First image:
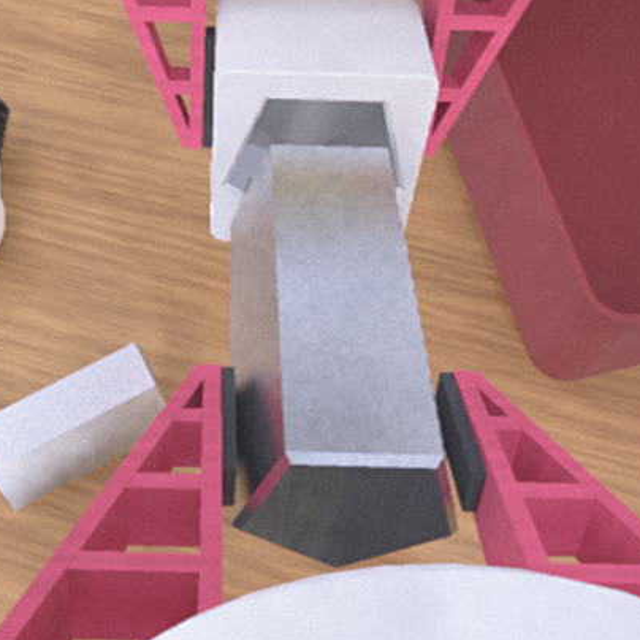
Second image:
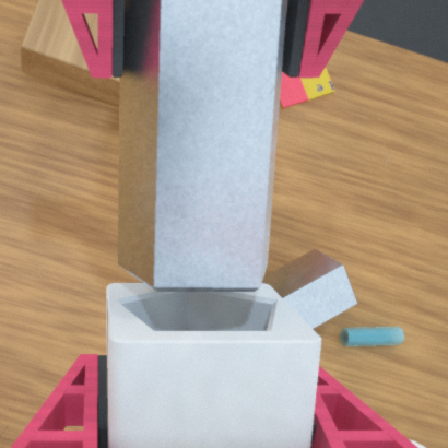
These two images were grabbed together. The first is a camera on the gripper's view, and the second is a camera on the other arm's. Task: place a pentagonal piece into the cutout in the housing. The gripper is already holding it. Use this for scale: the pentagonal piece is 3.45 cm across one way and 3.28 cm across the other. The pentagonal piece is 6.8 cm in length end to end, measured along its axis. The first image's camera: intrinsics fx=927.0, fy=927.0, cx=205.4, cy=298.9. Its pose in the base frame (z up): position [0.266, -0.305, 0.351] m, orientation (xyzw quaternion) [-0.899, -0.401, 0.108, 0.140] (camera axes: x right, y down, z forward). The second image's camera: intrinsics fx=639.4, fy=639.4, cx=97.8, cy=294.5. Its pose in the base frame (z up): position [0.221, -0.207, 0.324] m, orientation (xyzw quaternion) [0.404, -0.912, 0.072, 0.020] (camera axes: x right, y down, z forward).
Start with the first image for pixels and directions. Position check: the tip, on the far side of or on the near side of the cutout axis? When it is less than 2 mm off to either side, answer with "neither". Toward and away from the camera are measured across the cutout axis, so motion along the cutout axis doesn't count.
far side
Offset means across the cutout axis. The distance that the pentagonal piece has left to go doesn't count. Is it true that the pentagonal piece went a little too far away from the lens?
Yes
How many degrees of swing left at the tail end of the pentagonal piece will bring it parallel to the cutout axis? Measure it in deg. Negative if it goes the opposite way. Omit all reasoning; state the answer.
0.0
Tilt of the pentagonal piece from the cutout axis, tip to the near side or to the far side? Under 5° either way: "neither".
neither
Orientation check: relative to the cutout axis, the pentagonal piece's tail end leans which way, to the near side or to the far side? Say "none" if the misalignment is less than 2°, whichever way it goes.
none
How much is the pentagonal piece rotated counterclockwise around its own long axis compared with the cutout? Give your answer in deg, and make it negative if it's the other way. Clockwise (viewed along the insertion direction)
0.0
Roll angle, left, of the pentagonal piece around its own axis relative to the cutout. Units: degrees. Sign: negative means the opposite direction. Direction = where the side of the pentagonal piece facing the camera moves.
0.0
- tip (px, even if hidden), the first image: (319, 202)
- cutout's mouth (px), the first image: (316, 166)
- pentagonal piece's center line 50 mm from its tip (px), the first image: (340, 413)
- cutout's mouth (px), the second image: (200, 307)
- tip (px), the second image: (196, 275)
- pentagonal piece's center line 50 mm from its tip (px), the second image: (206, 33)
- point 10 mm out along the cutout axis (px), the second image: (202, 262)
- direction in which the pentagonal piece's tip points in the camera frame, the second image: [0.00, 0.96, 0.28]
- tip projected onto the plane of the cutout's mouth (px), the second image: (194, 302)
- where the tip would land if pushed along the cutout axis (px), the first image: (317, 181)
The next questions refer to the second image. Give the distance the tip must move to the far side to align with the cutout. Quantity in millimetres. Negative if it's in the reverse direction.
-4
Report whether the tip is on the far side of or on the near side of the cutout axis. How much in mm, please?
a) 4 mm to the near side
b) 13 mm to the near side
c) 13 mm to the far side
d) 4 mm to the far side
d
